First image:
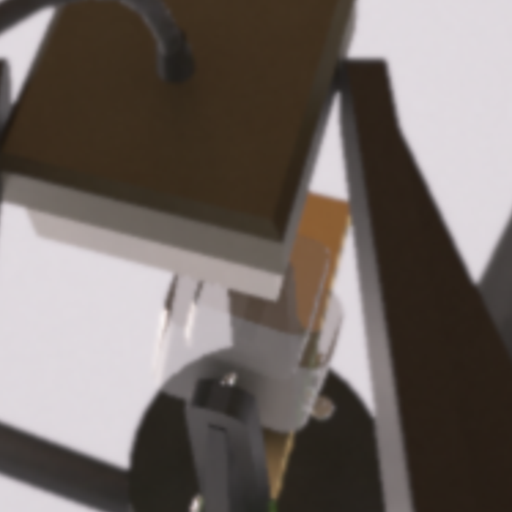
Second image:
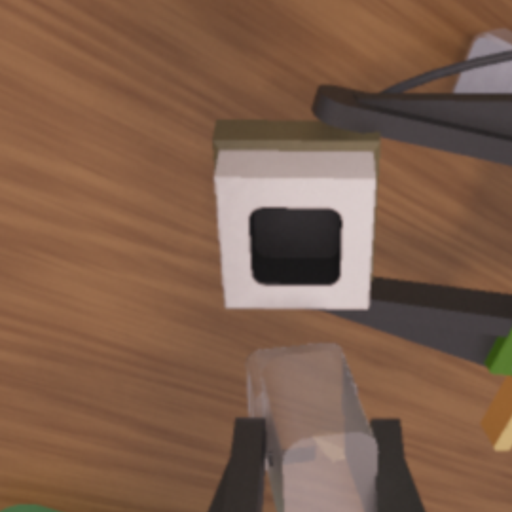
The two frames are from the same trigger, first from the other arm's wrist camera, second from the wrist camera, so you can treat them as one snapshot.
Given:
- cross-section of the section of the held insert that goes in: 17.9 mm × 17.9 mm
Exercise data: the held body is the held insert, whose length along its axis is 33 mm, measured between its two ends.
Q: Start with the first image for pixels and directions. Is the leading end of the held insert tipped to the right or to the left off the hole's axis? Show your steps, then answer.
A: Leading end at [264, 273]
30 mm back along its center line: [238, 364]
If it were straight, that would be at [268, 339]
The difference has a component of 33.0 px to the left
At about 5.93 px/mm, that's 33.0 / 5.93 = 5.6 mm
Its back end leans asin(5.6 / 30) = 11° that way, so its leading end points to the right
Answer: Right

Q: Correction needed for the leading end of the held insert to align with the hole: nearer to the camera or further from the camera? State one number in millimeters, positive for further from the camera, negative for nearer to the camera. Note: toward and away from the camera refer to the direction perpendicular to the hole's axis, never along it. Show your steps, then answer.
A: The first image: leading end at [264, 273], hole at [191, 160]
The second image: leading end at [294, 384], hole at [295, 248]
Let g be the gap along the axis, d the offset away from the first image's camera, and s the offset to the right in the first image
s ≈ 8.2 mm
In the first image it looks 18.4 mm out along the axis: 0.45 g - 0.89 d + 0.05 s = 18.4
In the second image it looks 0.8 mm across the axis (right is positive): -0.94 d - 0.34 s = 0.8
Solving: g = 32.4 mm, d = -3.8 mm
Answer: +3.8

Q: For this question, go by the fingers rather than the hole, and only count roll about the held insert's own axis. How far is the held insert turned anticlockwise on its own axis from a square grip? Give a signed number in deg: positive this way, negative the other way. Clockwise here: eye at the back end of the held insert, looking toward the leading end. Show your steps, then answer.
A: Across its leading end, its midline runs from [210, 256] to [318, 291]
Square in the fingers, that would run from [209, 256] to [318, 290]
So it's rolled about 1° anticlockwise
Answer: +1

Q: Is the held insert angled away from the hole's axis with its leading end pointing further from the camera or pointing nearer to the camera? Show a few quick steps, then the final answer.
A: Leading end at [264, 273]
30 mm back along its center line: [238, 364]
If it were straight, that would be at [268, 339]
The difference has a component of 23.6 px nearer to the camera
At about 5.76 px/mm, that's 23.6 / 5.76 = 4.1 mm
Its back end leans asin(4.1 / 30) = 8° that way, so its leading end points further from the camera
Answer: Further
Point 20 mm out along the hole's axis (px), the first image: [201, 223]
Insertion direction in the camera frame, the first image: [-0.08, -0.53, -0.85]
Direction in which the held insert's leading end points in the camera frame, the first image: [0.09, -0.65, -0.76]
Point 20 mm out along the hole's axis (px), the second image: [293, 306]
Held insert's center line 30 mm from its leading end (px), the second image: [326, 489]
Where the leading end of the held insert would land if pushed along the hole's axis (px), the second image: [298, 284]
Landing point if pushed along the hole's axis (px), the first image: [257, 179]

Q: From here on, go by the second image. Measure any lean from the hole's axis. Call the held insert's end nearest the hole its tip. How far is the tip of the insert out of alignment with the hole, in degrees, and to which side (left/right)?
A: 11 degrees, left

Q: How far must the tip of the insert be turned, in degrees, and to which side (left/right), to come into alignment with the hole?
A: 11 degrees, right
